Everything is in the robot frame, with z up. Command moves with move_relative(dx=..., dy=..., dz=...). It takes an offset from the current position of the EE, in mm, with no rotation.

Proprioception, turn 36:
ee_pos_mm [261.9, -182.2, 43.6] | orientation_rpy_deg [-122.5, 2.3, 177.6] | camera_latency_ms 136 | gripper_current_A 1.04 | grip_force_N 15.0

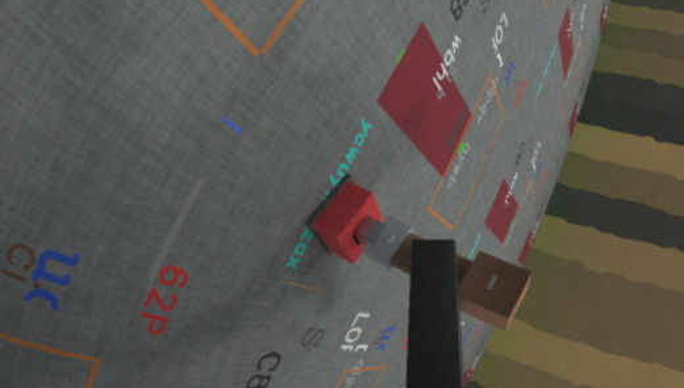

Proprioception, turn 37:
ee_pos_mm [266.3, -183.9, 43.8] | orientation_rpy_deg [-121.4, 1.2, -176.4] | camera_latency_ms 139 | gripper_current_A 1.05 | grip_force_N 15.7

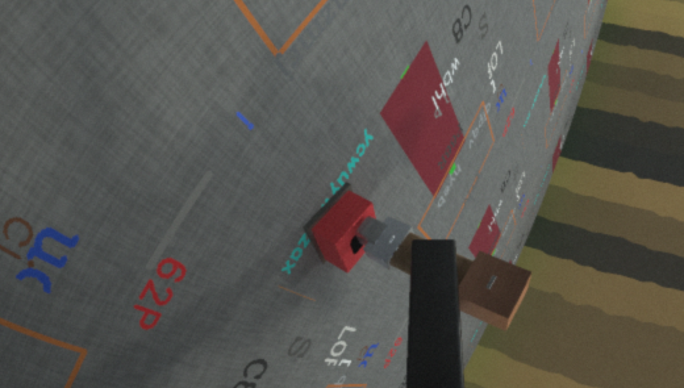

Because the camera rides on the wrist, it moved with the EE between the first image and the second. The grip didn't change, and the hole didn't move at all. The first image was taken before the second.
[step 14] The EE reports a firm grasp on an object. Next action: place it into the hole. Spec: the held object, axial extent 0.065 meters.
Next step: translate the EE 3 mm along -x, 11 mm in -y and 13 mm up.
move_relative(dx=-3.0, dy=-11.0, dz=13.0)
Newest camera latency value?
139 ms
